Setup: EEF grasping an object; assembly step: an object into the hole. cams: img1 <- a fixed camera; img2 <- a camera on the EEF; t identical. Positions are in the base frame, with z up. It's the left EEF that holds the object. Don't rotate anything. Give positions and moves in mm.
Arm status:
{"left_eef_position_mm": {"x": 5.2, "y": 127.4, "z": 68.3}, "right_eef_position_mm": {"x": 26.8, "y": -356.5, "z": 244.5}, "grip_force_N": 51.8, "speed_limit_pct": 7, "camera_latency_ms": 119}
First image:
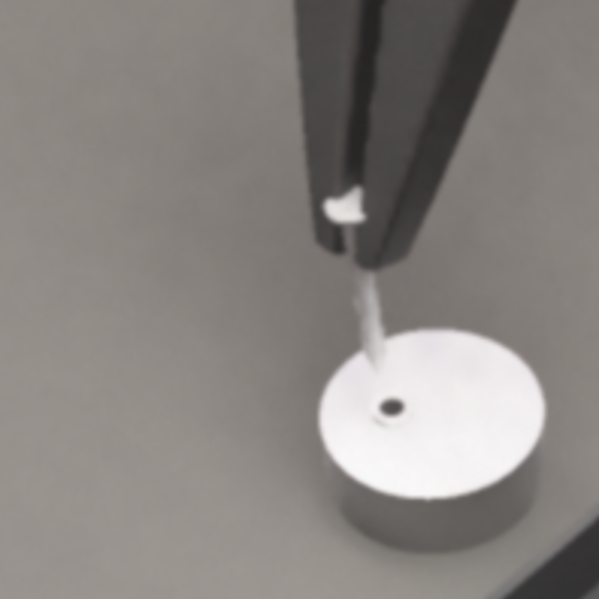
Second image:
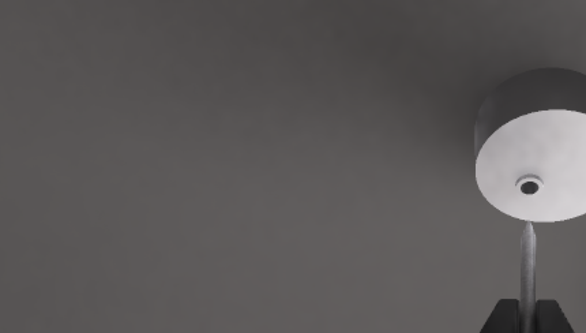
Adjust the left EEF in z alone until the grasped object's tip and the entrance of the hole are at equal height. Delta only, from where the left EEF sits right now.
{"x": 0.0, "y": 0.0, "z": -12.2}
